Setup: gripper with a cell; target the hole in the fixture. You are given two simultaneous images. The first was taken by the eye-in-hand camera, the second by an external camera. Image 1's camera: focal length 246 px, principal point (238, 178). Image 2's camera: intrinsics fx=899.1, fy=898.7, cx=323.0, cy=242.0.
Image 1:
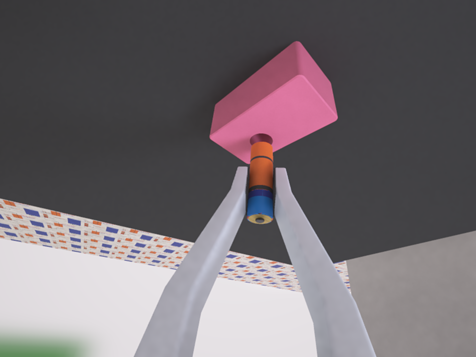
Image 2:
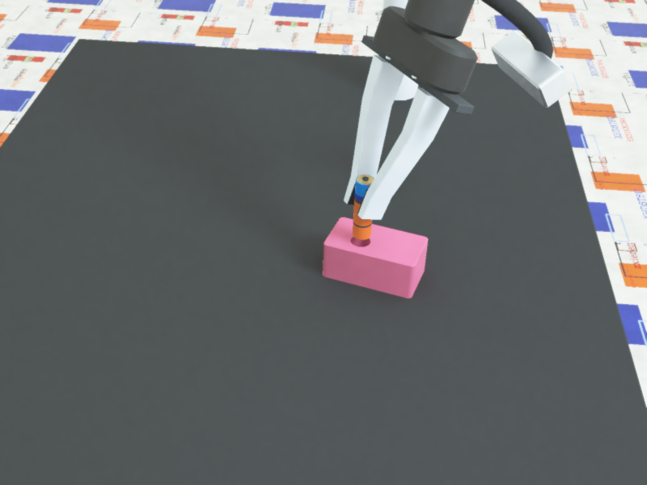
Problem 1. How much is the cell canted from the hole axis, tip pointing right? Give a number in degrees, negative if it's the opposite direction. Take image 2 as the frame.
0

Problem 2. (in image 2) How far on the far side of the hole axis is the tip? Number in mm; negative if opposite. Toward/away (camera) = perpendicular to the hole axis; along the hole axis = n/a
-0.3

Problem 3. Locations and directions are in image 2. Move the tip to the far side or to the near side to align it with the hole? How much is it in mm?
0.3 mm to the far side
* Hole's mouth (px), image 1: (261, 141)
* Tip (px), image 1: (261, 148)
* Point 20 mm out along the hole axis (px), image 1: (260, 165)
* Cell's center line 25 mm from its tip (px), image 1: (260, 180)
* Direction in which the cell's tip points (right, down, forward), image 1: [0.07, -0.84, 0.53]
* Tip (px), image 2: (361, 234)
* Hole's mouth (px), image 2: (360, 241)
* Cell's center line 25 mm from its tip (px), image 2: (363, 207)
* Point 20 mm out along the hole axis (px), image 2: (362, 219)
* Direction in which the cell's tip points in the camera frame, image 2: [-0.03, 0.80, 0.59]
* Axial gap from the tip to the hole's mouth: 6.4 mm
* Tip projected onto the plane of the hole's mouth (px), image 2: (361, 241)
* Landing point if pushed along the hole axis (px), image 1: (262, 141)

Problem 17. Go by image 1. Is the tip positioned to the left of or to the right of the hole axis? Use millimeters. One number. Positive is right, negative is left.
0.5

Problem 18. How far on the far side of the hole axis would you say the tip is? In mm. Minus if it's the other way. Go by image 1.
-0.2

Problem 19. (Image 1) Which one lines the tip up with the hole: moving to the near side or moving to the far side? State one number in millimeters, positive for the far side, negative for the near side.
0.2
